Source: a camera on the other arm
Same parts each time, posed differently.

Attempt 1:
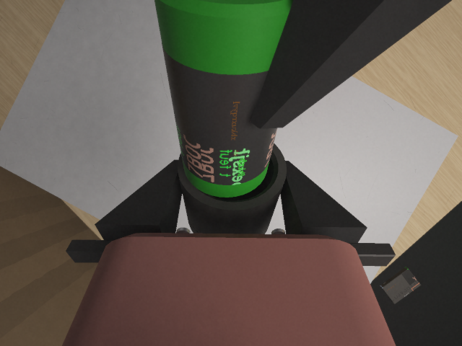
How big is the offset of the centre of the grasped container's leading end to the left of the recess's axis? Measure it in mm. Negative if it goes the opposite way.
3.3

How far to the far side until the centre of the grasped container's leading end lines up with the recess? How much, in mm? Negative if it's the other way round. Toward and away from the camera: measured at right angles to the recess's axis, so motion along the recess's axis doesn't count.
2.3

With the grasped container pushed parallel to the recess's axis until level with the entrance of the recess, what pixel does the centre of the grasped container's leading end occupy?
(225, 166)

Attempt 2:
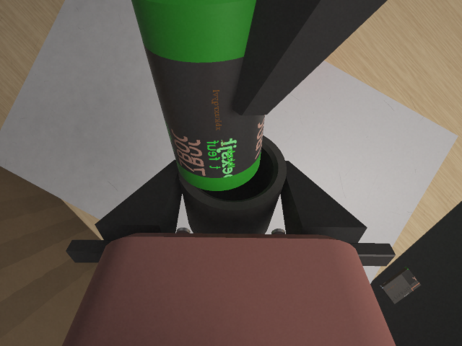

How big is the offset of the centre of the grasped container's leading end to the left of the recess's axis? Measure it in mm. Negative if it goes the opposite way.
6.9

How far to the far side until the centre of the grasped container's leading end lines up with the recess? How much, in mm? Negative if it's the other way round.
-0.3

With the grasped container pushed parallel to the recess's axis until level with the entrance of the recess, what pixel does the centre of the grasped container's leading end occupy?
(218, 161)
